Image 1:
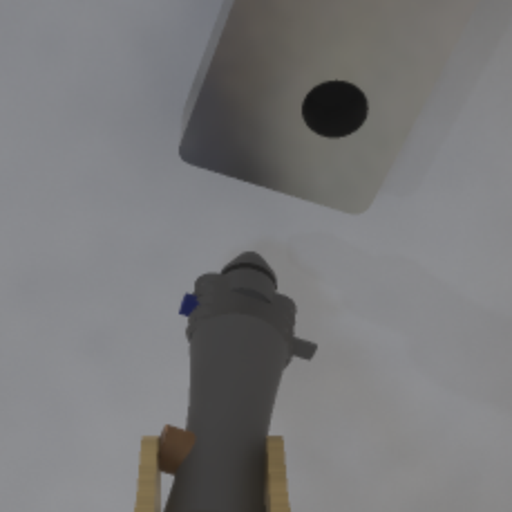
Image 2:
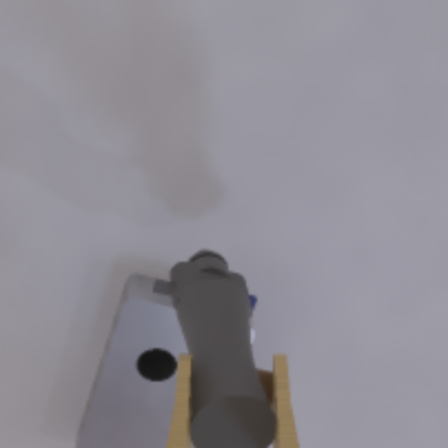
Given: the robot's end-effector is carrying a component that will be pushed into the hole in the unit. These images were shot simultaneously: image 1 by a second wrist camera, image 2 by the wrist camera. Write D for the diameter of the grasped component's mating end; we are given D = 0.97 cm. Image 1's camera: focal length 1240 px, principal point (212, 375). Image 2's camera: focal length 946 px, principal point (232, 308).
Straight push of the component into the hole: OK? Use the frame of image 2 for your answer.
No. Tilt the component's back end 3.4° to the left, pivoting on its tip. Move the component 11 mm to the left and 30 mm further from the camera. Then slide it straight in.
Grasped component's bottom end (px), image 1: (250, 262)
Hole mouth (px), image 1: (335, 109)
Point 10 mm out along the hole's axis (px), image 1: (336, 147)
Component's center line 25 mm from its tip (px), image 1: (236, 366)
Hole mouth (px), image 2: (156, 365)
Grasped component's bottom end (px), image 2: (204, 258)
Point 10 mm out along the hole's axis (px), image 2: (156, 390)
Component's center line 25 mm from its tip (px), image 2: (214, 319)
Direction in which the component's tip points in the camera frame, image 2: [-0.11, -0.54, 0.83]
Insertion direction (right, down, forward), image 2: [-0.05, -0.55, 0.84]
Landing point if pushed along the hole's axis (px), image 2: (204, 257)
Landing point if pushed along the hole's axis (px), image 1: (250, 261)
